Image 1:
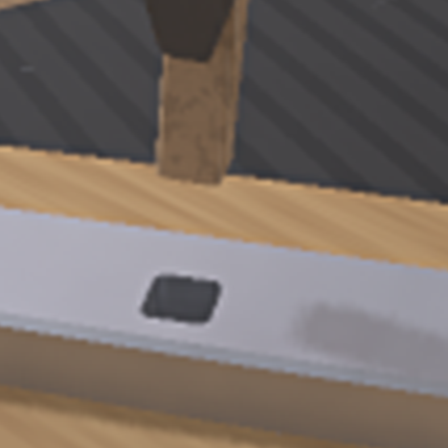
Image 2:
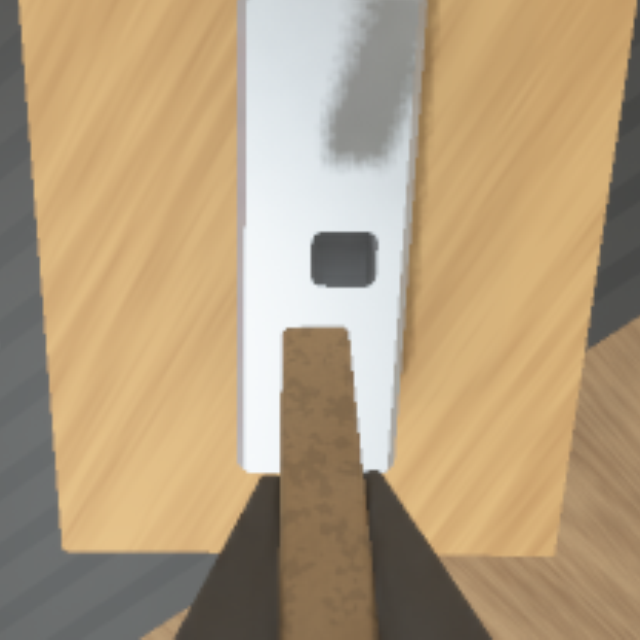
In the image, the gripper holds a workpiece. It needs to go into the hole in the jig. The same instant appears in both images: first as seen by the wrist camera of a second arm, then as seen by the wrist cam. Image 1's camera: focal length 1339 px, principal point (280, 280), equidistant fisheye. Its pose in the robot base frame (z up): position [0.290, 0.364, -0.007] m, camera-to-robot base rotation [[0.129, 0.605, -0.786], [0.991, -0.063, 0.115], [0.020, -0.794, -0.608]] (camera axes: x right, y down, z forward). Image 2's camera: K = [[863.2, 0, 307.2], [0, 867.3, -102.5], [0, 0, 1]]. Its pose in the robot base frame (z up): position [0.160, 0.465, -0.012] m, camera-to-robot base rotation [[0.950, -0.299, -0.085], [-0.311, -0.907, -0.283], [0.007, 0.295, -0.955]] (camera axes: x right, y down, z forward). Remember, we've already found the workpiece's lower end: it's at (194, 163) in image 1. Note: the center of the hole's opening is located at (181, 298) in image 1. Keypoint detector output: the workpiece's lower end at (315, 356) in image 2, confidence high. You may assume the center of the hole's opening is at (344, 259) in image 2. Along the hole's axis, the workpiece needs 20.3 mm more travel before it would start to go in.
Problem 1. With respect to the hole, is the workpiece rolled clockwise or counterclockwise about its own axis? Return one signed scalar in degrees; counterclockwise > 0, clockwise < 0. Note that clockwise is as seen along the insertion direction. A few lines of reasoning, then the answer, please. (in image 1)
Across its tip, its midline runs from (161, 157) to (227, 169)
Matched to the hole, that would run from (162, 156) to (226, 170)
So it's rolled about 2° counterclockwise
So: 2
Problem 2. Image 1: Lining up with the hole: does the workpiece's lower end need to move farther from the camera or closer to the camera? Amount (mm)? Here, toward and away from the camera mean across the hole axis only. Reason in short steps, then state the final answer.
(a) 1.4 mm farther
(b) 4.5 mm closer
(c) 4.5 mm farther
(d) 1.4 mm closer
Image 1: tip at (194, 163), hole at (181, 298)
Image 2: tip at (315, 356), hole at (344, 259)
Let g be the gap along the axis, d the offset away from image 1's camera, and s the offset to the right in image 1
s ≈ 2.3 mm
In image 1 it looks 18.7 mm out along the axis: 0.79 g + 0.62 d = 18.7
In image 2 it looks -4.8 mm across the axis (right is positive): -0.98 d - 0.19 s = -4.8
Solving: g = 20.2 mm, d = 4.5 mm
So: b
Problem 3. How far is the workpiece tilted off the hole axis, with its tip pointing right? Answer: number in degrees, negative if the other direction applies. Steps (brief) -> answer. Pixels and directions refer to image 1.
Tip at (194, 163)
10 mm back along its center line: (199, 102)
If it were straight, that would be at (193, 101)
The difference has a component of 6.3 px right
At about 7.4 px/mm, that's 6.3 / 7.4 = 0.9 mm
Its rear end leans asin(0.9 / 10) = 5° that way, so its tip points left
So: -5
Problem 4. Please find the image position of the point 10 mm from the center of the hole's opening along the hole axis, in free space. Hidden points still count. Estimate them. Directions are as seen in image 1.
(179, 243)
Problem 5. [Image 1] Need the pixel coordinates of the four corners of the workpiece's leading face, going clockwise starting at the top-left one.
(169, 140), (233, 151), (220, 188), (153, 176)
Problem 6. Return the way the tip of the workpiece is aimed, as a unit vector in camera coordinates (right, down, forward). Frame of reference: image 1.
[-0.11, 0.77, 0.63]
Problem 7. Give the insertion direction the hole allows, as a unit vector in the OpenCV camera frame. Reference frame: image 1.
[-0.02, 0.79, 0.61]
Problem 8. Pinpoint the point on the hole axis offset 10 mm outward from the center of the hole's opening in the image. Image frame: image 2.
(347, 306)
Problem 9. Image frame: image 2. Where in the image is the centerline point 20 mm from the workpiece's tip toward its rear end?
(321, 482)
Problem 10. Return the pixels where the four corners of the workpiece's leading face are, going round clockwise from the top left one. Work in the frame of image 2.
(281, 327), (349, 325), (349, 384), (282, 386)
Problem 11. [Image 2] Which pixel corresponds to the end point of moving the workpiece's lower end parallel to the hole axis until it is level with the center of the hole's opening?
(313, 254)
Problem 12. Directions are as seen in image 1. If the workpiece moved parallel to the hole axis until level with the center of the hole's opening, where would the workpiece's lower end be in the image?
(196, 279)
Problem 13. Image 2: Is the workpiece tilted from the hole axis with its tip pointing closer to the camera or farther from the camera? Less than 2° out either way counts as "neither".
Farther
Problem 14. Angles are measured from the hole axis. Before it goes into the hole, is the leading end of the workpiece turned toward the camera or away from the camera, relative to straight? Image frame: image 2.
away
